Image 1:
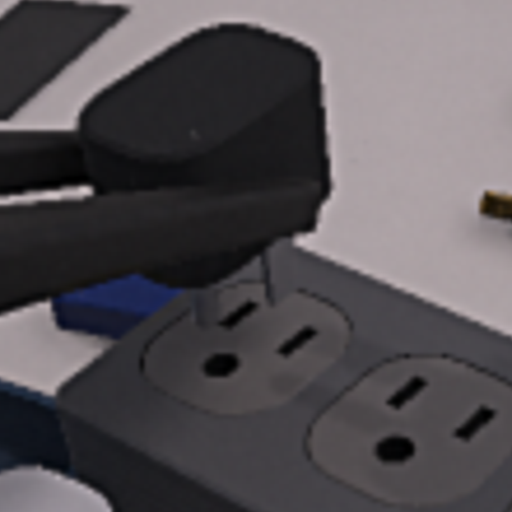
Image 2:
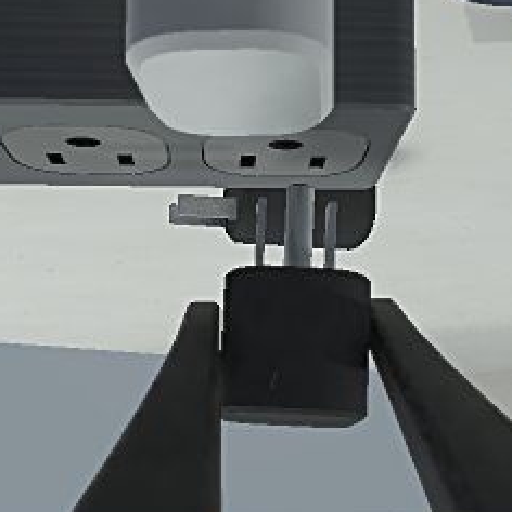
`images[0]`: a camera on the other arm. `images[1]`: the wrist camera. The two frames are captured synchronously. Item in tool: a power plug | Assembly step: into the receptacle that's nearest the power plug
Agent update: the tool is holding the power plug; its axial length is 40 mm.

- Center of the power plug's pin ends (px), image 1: [232, 299]
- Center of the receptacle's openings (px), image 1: [246, 345]
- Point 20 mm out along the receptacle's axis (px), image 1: [228, 242]
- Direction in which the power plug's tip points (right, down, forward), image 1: [0.01, 0.65, 0.76]
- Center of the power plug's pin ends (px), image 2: [298, 195]
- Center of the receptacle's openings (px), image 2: [284, 154]
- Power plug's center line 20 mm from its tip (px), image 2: [293, 305]
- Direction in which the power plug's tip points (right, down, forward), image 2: [0.05, -0.98, 0.20]
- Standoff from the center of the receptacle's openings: 7.2 mm
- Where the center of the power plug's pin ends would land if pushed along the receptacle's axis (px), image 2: [298, 156]
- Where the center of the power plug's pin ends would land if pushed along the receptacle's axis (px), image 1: [239, 335]
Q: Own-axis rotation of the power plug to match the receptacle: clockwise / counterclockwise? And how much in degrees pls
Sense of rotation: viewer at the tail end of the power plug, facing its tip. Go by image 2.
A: 0 degrees
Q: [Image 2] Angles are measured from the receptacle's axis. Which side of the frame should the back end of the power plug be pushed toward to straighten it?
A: Right
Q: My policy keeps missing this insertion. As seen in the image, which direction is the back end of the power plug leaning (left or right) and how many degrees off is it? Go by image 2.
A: Left, 2 degrees
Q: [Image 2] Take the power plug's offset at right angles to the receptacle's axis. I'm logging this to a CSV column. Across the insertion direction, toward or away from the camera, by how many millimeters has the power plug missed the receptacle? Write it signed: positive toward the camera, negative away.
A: -1.4
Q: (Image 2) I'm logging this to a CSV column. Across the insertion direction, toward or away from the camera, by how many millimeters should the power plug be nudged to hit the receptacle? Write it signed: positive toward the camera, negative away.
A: 1.4
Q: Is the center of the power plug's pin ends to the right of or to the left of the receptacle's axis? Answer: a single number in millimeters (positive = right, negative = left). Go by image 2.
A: 2.6
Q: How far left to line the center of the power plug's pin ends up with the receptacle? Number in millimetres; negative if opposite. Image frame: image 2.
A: 2.6
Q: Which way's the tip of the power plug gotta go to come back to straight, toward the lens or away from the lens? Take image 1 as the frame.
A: Toward
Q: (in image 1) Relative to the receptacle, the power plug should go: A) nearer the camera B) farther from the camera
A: A
